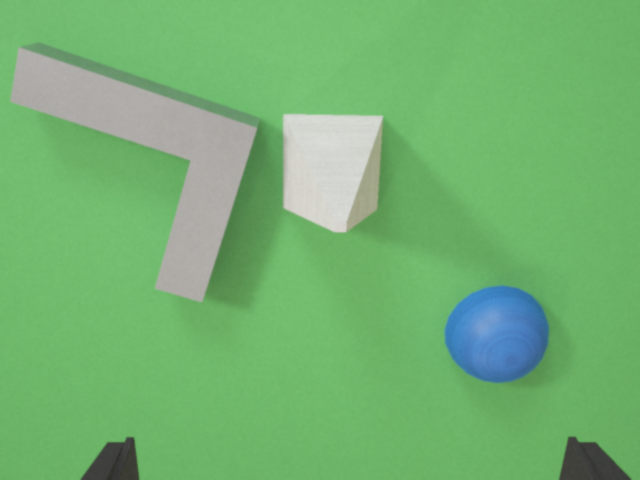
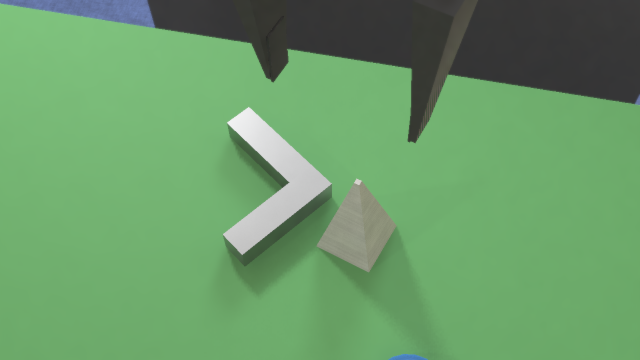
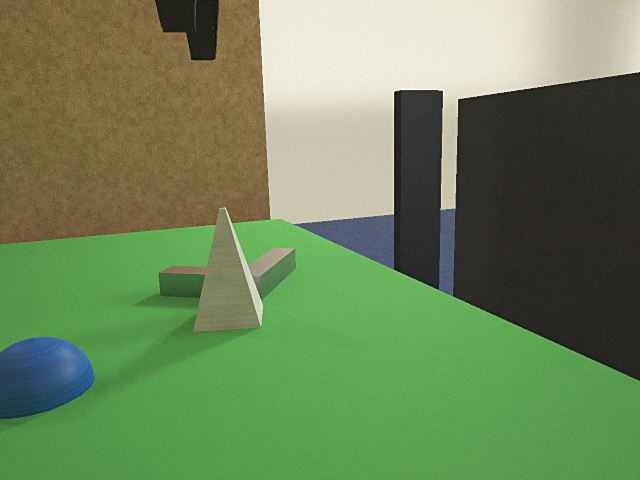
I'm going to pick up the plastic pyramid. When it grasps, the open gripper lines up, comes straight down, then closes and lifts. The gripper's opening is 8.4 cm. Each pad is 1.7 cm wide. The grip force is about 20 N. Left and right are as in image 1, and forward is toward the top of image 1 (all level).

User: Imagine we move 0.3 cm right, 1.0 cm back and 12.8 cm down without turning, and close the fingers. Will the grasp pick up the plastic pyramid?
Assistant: No
